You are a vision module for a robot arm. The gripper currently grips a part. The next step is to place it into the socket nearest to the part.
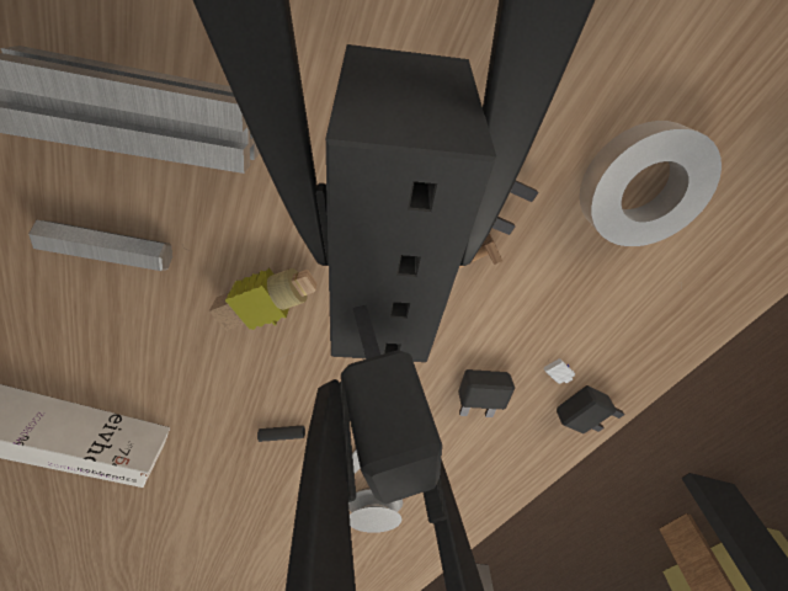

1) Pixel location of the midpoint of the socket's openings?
[395, 331]
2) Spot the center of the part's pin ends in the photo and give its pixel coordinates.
[365, 331]
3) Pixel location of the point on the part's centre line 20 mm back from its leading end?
[381, 388]
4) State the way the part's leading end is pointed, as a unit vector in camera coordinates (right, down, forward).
[-0.27, -0.76, 0.59]
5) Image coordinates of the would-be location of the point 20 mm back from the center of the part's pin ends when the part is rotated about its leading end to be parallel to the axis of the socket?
[361, 390]
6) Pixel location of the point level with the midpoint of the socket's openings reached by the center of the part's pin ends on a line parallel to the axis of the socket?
[365, 328]
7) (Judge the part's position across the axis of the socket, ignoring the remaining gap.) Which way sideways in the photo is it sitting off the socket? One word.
left
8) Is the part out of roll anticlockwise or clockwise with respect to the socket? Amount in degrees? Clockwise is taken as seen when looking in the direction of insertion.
11° anticlockwise
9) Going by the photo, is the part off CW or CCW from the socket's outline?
It's off 11° CCW.
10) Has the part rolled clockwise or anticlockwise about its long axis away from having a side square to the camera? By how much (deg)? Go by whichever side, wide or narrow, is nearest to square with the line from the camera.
1° clockwise
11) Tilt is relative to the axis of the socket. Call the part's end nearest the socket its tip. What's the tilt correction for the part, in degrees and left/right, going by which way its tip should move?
16° right
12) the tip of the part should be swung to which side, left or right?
right
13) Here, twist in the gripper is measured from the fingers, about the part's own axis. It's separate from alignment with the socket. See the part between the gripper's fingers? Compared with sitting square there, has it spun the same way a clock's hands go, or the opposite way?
It has spun the same way as a clock's hands, by 28°.
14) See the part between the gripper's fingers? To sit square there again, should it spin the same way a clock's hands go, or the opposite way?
It should spin the opposite way to a clock's hands, by 28°.
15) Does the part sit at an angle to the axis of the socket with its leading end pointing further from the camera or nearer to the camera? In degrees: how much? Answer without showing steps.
1° nearer
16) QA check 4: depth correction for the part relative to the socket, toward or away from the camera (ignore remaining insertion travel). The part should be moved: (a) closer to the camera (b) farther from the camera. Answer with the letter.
b
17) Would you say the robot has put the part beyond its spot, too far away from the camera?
No
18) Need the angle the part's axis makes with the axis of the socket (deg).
16
